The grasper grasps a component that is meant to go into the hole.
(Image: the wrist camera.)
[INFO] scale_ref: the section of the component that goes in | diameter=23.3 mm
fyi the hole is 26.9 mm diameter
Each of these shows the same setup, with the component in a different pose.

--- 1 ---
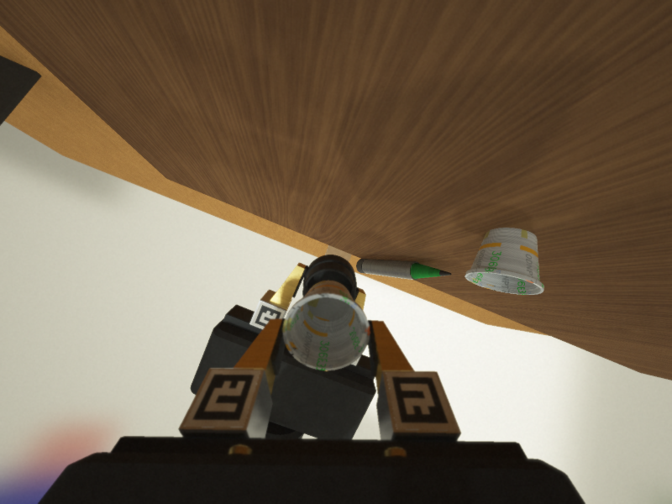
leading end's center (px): [328, 301]
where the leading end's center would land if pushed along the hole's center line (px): [329, 294]
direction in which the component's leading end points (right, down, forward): [0.00, -0.25, 0.97]

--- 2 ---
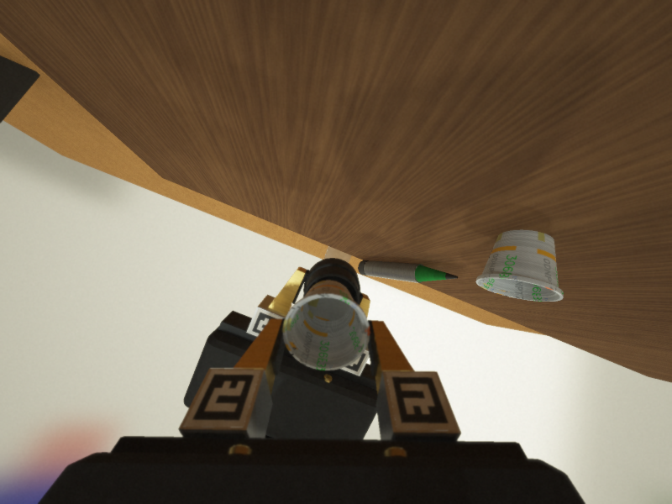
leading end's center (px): [328, 301]
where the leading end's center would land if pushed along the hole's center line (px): [328, 300]
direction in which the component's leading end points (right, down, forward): [0.01, -0.25, 0.97]
